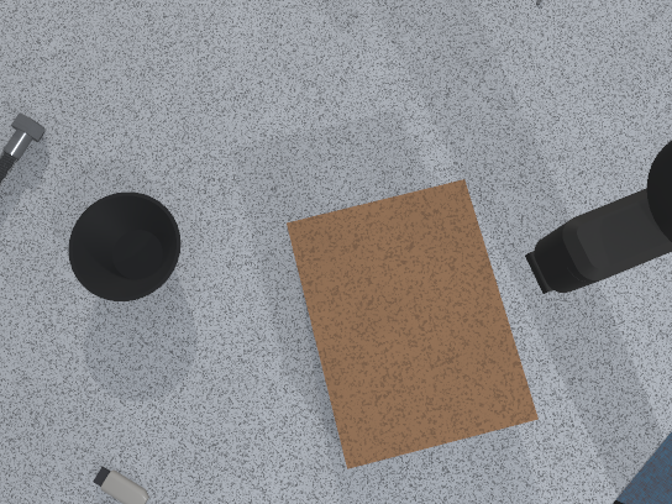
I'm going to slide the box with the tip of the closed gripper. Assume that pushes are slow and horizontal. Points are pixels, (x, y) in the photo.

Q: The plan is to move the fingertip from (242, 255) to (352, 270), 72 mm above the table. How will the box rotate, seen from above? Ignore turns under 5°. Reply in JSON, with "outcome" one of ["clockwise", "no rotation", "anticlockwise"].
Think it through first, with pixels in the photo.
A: In the photo, it goes mostly right.
The center of mass is at (402, 323). Projected to the push's height, it's at (407, 318).
The push's line passes above the center of mass.
Pushing right, above the center of mass, turns it clockwise.
Answer: {"outcome": "clockwise"}
